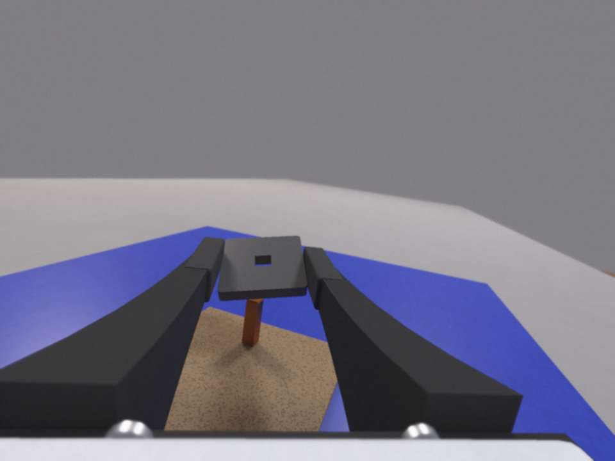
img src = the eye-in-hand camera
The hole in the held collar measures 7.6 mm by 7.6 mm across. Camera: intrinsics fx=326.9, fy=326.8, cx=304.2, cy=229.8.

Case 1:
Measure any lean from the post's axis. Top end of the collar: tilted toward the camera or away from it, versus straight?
Toward

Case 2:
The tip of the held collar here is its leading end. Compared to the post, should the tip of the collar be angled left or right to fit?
Left.

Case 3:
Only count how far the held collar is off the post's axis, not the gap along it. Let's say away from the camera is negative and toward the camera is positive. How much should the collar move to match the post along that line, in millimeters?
-10.0 mm

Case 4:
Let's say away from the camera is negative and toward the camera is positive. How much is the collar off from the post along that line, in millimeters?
+10.0 mm

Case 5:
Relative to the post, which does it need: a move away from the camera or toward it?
away

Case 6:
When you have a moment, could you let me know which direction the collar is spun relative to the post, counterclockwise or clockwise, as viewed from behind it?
Counterclockwise

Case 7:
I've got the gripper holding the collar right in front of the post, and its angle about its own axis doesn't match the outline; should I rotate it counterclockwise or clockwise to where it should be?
Rotate it 26.2° clockwise.

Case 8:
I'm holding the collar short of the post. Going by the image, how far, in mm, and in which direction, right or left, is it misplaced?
2.4 mm, right
